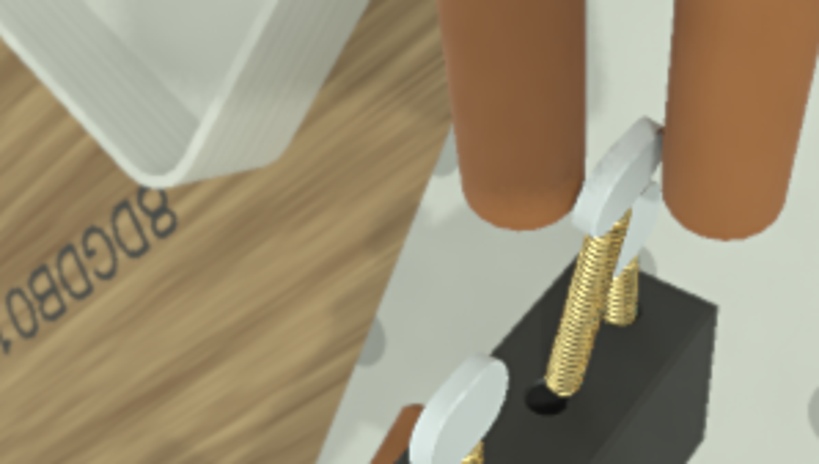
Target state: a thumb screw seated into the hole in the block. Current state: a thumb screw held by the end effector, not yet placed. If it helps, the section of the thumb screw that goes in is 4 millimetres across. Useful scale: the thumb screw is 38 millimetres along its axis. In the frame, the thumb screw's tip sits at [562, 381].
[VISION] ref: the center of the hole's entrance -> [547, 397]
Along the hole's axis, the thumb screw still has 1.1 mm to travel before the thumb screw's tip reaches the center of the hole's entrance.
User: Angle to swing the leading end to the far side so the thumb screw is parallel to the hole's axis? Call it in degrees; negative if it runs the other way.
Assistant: -5
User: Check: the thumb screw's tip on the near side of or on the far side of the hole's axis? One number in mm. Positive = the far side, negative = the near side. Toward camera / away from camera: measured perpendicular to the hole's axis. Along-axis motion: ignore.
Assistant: 1
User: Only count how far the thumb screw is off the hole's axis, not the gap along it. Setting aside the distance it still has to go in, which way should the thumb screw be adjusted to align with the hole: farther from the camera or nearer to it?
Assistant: Nearer
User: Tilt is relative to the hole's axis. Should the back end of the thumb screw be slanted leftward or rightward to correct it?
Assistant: It should be slanted leftward.
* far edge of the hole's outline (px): [547, 380]
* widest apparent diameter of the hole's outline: 42 px
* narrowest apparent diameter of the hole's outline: 33 px
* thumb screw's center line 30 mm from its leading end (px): [615, 200]
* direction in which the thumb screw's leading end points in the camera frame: [-0.14, 0.70, 0.70]
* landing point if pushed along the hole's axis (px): [562, 387]
